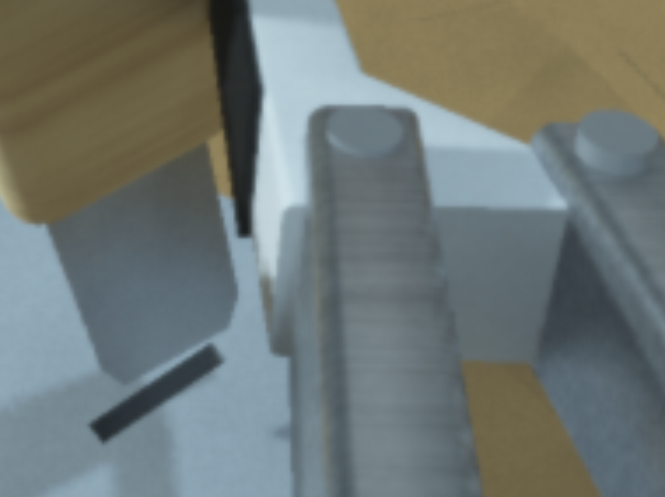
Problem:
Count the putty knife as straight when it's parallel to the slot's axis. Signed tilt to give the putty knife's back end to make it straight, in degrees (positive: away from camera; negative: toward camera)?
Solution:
+5°
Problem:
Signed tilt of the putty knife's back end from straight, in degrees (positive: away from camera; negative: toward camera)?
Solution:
-5°
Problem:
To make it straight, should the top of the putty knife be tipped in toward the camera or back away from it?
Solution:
It should be tipped 5 degrees back away from the camera.
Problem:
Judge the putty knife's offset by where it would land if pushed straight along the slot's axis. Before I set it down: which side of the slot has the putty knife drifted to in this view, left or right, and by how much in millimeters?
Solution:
Right, 2.1 millimeters
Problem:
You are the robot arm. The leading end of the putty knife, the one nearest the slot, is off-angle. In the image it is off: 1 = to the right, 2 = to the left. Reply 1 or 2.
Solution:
1
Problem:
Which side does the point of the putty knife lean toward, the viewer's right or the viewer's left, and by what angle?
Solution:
The viewer's right, 6°
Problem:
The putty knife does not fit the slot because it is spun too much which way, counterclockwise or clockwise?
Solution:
clockwise
